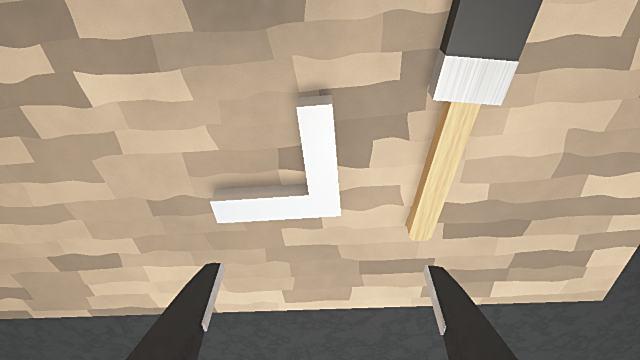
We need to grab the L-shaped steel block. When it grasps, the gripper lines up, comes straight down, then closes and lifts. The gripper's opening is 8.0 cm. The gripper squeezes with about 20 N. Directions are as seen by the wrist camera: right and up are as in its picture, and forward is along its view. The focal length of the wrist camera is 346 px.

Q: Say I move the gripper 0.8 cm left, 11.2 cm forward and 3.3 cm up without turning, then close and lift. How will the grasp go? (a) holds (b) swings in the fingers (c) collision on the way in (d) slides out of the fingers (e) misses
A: a

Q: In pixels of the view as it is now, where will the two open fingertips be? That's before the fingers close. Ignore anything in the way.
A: (256, 181) and (366, 182)

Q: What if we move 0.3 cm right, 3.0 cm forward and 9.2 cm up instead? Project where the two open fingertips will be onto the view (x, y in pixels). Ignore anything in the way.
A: (248, 63) and (412, 64)

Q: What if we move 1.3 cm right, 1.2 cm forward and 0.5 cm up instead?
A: (260, 246) and (445, 249)

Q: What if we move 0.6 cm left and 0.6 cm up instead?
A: (208, 251) and (408, 254)

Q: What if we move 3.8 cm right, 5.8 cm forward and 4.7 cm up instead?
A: (319, 157) and (460, 158)

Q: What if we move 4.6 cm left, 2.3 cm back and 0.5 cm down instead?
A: (67, 296) and (305, 300)

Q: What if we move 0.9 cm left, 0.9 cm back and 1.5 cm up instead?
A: (195, 231) and (408, 233)

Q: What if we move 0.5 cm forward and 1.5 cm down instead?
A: (227, 298) and (420, 301)
